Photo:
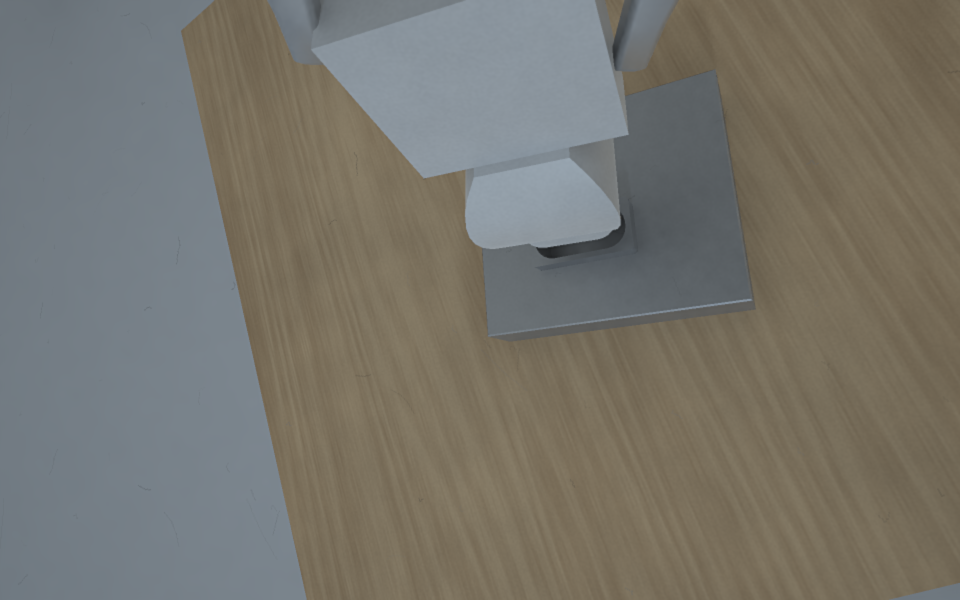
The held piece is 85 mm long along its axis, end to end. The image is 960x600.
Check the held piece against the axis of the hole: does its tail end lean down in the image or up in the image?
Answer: Up
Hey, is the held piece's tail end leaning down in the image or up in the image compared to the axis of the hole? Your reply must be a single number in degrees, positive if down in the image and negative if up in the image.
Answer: -9.9
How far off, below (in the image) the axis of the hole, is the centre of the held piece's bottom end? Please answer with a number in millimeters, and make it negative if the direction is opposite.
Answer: 0
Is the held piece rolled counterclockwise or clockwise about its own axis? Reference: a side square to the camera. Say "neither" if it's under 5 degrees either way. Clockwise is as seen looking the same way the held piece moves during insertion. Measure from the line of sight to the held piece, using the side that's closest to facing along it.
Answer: Clockwise
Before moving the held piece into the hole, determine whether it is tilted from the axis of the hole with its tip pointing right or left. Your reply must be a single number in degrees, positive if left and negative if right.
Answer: +5.4
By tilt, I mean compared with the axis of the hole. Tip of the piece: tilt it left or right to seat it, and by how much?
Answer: Right by 5.4°
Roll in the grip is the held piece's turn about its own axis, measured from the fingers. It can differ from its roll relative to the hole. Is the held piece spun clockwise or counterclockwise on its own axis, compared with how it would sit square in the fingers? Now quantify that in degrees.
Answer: Counterclockwise, 0.1 degrees
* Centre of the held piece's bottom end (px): (570, 226)
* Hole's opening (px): (578, 232)
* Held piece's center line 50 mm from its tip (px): (512, 115)
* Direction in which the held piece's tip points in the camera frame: [0.36, 0.33, 0.87]
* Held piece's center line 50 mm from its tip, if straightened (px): (488, 159)
